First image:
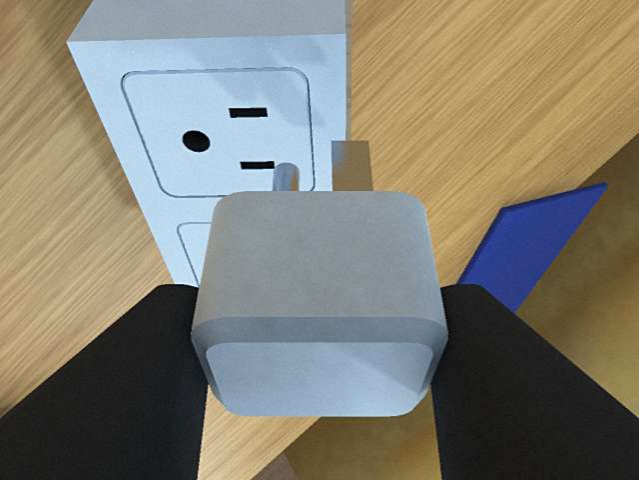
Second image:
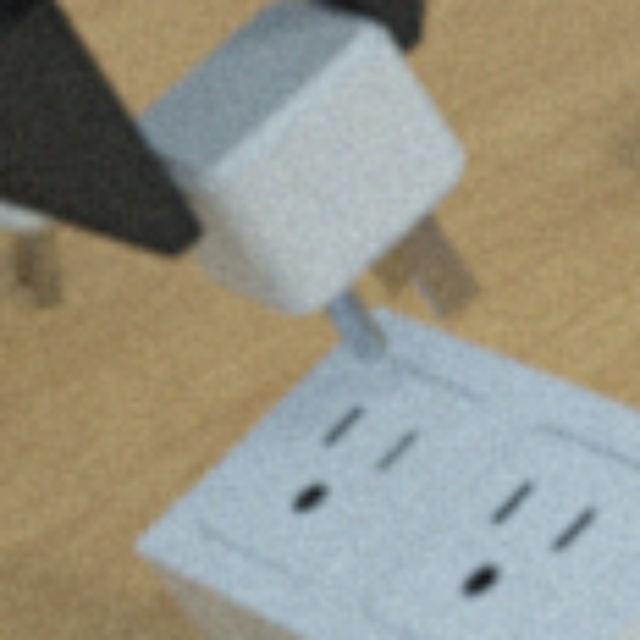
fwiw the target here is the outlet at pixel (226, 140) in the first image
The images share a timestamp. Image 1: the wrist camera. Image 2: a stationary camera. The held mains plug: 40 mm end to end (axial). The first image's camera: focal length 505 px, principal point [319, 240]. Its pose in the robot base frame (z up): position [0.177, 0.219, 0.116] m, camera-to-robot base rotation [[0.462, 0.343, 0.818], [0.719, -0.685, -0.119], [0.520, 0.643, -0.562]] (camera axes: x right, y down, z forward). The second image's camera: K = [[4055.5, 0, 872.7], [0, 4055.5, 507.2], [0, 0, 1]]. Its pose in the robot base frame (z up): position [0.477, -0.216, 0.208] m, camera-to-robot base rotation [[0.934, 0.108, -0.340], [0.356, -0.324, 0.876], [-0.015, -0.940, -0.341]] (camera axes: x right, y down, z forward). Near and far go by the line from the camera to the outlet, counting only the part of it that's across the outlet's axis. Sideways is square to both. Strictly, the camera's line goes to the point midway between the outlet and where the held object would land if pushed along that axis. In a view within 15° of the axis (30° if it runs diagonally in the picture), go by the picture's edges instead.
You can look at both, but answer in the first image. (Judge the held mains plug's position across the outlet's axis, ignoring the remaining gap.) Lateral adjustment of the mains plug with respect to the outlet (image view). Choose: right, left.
Left
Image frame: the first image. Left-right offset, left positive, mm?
-18 mm
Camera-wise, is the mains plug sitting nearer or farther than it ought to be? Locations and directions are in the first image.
nearer
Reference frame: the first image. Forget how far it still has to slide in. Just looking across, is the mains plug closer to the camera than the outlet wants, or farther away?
closer
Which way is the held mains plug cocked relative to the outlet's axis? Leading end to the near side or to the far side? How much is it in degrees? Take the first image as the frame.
0°
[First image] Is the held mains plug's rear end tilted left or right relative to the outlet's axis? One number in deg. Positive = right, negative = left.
1
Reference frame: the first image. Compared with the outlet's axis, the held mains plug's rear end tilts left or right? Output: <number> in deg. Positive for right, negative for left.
1
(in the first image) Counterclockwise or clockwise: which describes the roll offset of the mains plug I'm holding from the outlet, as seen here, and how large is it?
Clockwise, 2°.
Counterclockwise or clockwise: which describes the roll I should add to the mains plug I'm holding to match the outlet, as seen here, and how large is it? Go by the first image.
Counterclockwise, 2°.
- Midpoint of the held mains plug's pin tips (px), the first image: [319, 170]
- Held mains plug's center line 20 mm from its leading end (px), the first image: [319, 258]
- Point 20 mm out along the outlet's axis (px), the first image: [210, 218]
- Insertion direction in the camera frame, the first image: [0.02, -0.77, 0.64]
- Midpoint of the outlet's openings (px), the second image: [342, 465]
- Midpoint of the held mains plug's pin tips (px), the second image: [407, 321]
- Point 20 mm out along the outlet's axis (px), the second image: [259, 354]
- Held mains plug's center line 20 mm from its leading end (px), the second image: [328, 205]
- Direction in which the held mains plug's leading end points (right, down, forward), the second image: [0.42, 0.69, 0.60]
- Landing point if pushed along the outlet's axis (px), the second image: [441, 368]
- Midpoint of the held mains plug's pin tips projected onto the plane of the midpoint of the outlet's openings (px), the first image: [320, 140]
